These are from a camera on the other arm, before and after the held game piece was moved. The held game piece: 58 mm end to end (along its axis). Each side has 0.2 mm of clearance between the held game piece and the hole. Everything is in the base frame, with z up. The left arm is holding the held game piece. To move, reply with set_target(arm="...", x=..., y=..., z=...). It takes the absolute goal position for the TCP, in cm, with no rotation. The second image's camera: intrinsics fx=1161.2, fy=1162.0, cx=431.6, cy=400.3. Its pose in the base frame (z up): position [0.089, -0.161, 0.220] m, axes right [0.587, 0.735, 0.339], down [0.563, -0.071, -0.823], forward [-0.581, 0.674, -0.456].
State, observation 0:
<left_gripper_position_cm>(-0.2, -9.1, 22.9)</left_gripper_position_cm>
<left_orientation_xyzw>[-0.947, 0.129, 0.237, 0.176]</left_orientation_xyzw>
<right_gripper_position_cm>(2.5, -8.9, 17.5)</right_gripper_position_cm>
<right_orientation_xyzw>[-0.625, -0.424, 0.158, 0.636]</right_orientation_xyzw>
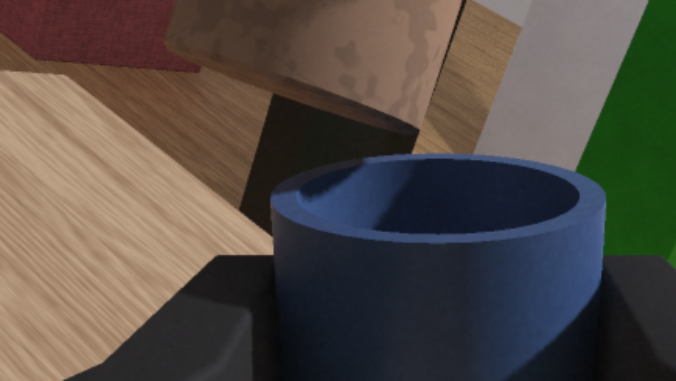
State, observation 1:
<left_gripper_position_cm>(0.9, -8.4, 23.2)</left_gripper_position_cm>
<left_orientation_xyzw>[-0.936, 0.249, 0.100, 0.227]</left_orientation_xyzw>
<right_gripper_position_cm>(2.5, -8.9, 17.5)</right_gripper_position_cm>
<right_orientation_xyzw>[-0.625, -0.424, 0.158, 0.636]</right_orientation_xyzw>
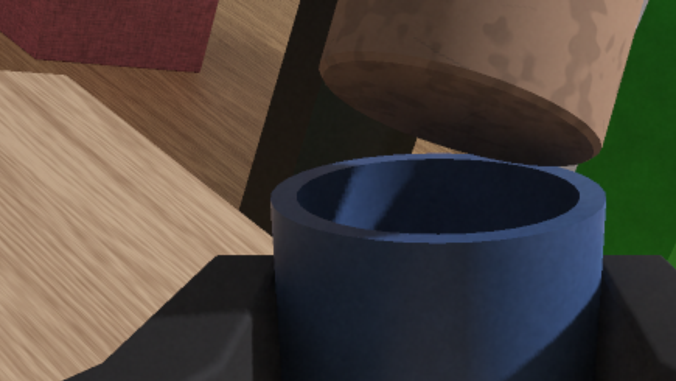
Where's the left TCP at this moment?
(0.9, -8.4, 23.2)
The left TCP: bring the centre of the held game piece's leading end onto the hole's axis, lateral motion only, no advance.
set_target(arm="left", x=0.6, y=-8.4, z=23.1)
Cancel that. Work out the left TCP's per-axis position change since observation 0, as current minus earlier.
(1.1, 0.7, 0.3)
